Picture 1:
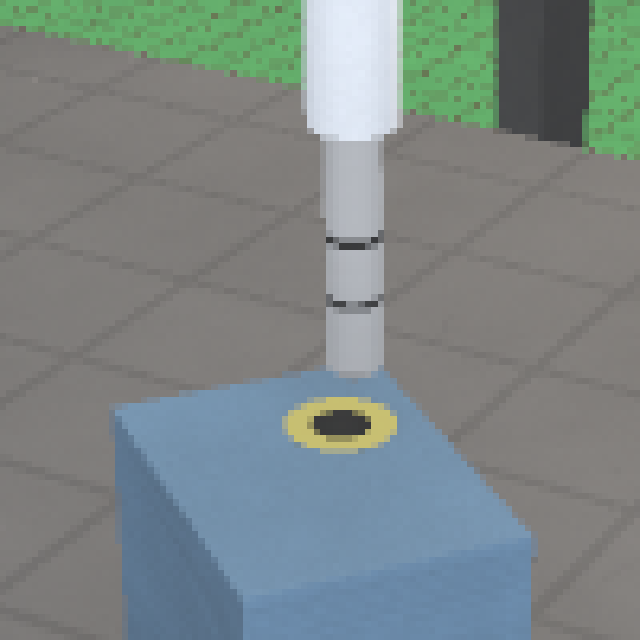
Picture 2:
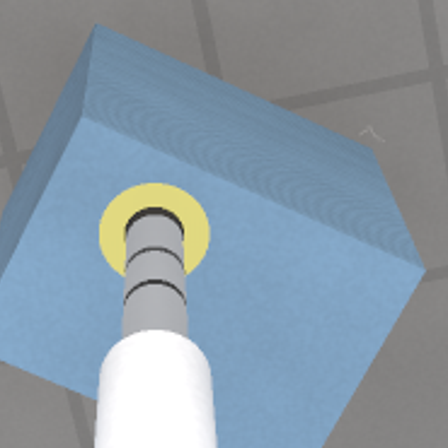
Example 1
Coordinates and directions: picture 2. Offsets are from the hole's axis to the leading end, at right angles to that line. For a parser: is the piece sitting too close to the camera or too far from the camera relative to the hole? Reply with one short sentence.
It is too close to the camera.

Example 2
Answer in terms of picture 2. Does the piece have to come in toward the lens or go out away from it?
out
